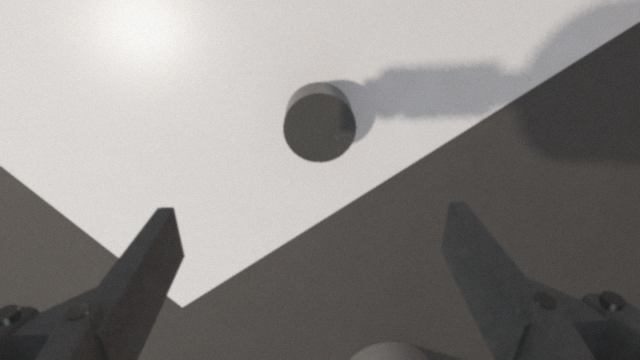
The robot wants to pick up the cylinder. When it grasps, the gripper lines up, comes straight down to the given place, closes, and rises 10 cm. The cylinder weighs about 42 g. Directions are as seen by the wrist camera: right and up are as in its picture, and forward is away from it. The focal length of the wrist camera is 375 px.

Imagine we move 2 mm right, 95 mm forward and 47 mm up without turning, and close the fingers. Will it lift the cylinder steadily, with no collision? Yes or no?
No
